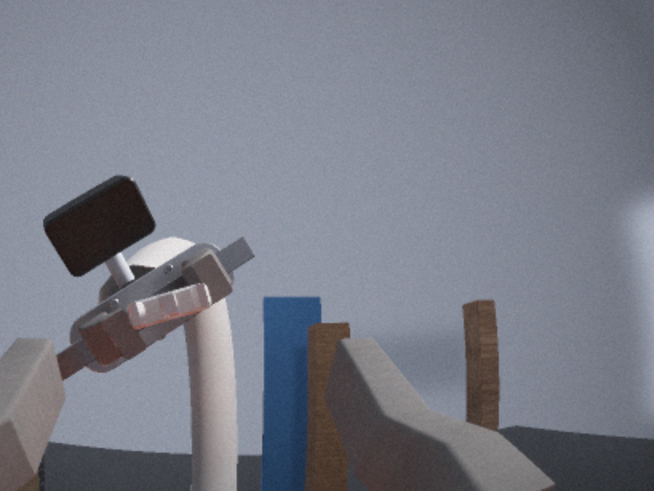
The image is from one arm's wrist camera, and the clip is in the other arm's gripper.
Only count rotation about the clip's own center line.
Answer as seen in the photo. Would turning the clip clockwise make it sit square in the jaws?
no
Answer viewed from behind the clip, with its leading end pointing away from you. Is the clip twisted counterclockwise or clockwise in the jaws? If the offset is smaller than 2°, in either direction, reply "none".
counterclockwise
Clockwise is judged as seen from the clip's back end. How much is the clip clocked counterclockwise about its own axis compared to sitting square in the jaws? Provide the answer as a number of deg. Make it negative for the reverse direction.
17
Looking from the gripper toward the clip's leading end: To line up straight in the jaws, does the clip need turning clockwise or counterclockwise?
clockwise
